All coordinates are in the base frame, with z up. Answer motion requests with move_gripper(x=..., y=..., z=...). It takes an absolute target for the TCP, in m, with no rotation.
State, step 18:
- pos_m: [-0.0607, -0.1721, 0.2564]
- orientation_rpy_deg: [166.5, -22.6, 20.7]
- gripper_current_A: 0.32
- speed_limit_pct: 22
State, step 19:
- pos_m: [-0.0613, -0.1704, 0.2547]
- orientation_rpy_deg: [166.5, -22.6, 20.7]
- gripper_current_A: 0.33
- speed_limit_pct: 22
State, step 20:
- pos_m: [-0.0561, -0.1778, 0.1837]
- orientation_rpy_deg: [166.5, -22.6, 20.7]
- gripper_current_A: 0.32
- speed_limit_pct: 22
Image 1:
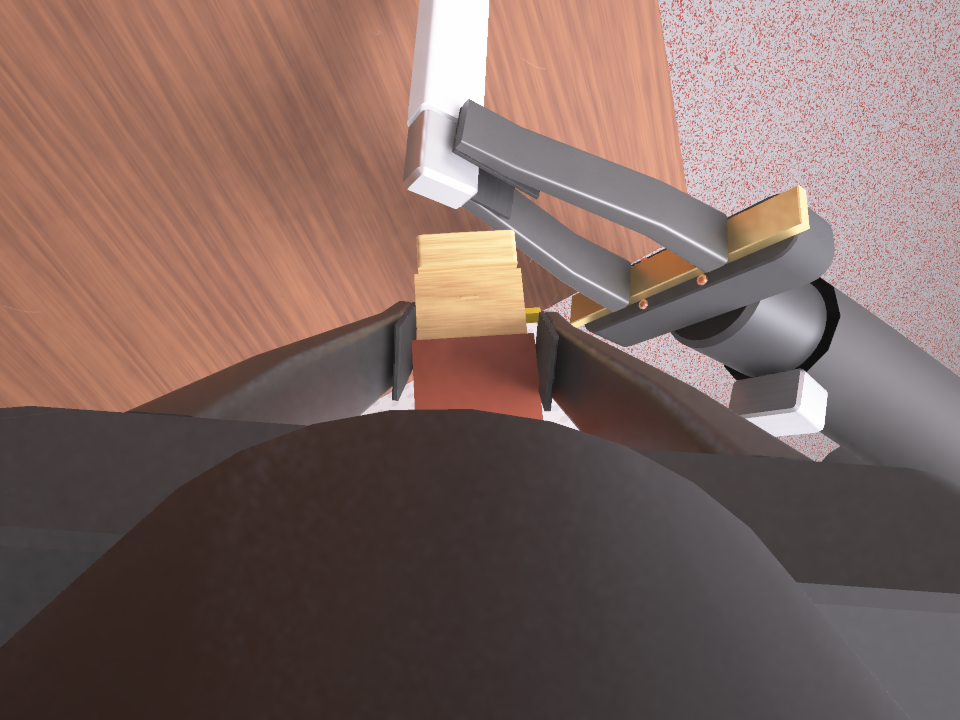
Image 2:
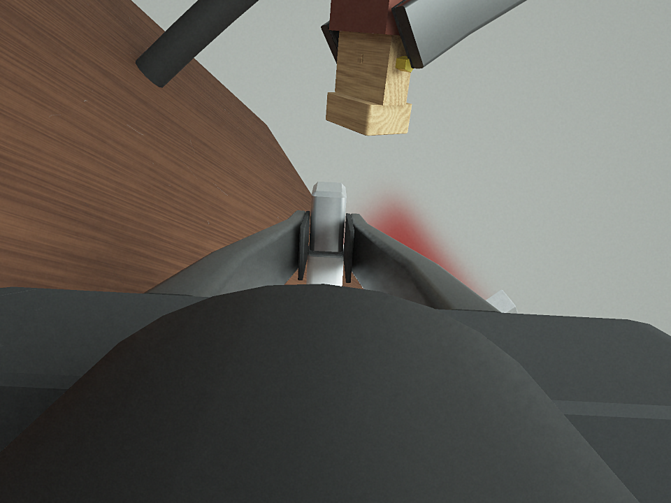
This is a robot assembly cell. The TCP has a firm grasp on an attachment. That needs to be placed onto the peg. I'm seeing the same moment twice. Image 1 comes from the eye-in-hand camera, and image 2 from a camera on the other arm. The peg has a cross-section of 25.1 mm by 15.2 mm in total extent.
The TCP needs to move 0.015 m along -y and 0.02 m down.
move_gripper(x=-0.0561, y=-0.1928, z=0.1637)
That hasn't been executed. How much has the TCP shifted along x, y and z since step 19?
[0.0052, -0.0074, -0.0710]
